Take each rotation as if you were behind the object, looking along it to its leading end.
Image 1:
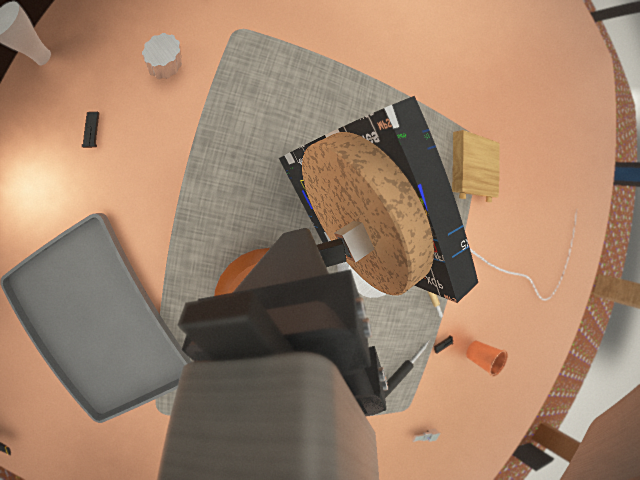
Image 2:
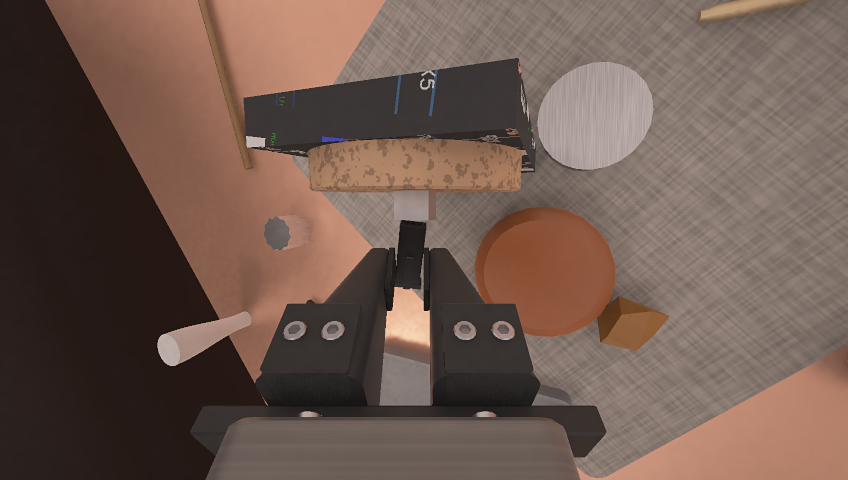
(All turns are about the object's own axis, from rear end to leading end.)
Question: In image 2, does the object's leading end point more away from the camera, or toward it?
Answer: Toward
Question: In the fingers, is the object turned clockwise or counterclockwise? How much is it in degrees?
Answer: Counterclockwise, 1 degree
